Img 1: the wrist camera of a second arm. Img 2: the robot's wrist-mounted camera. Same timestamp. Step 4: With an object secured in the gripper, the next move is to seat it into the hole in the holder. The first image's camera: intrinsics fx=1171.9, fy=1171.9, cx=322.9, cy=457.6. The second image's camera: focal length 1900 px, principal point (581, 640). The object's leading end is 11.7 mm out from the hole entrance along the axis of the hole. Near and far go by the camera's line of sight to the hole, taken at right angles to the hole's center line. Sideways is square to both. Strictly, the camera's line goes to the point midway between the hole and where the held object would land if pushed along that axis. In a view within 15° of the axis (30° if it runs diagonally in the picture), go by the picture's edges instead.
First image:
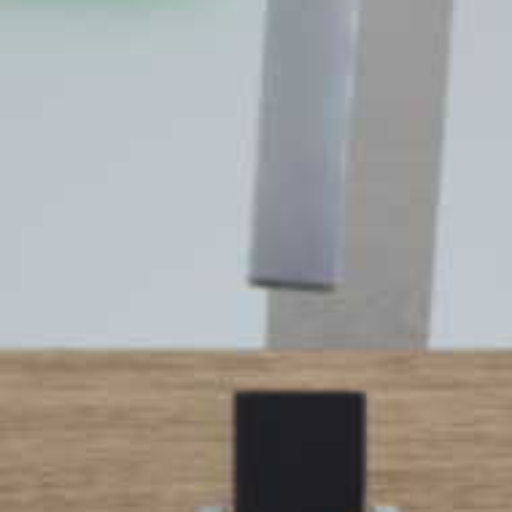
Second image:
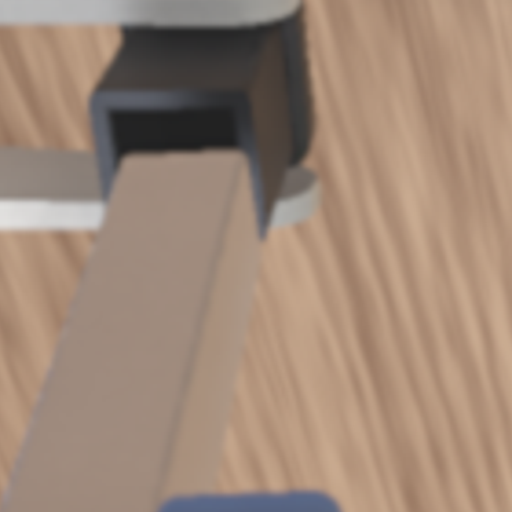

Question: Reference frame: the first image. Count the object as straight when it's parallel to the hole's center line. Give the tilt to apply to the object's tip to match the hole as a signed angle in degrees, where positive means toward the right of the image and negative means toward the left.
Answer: +4°

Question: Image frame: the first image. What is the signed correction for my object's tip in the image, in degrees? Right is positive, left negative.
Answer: 4°

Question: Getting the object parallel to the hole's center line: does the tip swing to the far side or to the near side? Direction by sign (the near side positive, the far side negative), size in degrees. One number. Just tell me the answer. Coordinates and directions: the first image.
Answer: -1

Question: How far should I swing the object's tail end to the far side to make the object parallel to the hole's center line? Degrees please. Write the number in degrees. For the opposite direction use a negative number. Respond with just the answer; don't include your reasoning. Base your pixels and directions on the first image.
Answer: -1

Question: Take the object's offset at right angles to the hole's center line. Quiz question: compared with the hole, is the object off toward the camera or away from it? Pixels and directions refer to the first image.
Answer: Away from it

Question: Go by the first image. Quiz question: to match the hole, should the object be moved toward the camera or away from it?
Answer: Toward it

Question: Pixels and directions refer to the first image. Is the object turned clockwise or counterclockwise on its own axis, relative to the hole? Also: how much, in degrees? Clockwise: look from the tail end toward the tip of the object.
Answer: 1 degree counterclockwise

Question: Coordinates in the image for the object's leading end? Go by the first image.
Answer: (292, 285)

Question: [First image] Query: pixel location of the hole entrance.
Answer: (300, 391)

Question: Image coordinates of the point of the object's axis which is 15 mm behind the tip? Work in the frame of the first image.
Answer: (302, 150)

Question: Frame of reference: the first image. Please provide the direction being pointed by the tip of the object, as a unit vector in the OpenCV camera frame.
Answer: [-0.07, 1.00, 0.04]

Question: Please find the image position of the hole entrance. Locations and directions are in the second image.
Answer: (178, 169)

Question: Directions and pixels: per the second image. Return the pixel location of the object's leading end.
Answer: (192, 211)

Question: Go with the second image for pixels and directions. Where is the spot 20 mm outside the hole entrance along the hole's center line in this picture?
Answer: (136, 264)

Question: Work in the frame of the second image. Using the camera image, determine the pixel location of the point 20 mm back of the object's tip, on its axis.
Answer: (159, 334)

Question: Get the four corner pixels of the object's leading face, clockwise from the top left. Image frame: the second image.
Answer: (119, 156), (245, 150), (263, 263), (142, 269)

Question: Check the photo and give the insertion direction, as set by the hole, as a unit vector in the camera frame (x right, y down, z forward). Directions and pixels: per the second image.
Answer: [-0.01, -0.57, 0.82]

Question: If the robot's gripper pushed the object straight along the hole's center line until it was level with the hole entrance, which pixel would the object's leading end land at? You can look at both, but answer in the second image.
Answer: (214, 159)

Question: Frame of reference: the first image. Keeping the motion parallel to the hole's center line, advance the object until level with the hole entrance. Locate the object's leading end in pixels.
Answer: (291, 391)

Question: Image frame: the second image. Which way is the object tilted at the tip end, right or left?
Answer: Left

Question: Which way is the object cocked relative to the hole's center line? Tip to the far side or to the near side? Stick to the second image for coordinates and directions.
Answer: Near side
